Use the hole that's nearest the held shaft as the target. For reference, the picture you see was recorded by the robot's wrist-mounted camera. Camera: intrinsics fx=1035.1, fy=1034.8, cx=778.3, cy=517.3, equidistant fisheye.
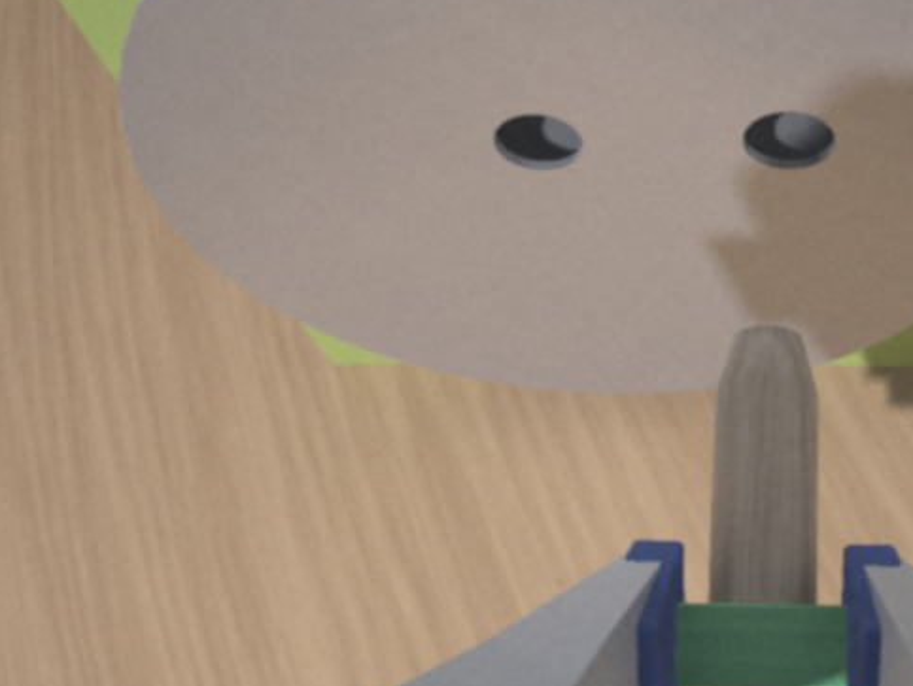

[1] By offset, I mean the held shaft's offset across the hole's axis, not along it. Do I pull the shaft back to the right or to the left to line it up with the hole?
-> right
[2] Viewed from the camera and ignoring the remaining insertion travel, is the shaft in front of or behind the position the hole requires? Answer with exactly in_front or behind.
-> behind
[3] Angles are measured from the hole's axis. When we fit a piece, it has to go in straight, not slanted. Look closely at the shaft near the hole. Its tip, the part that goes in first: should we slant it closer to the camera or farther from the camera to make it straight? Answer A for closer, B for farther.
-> B
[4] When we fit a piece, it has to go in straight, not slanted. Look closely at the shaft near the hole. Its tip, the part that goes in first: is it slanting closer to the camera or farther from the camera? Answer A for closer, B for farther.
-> A
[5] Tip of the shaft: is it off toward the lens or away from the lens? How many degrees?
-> Toward the lens, 3°
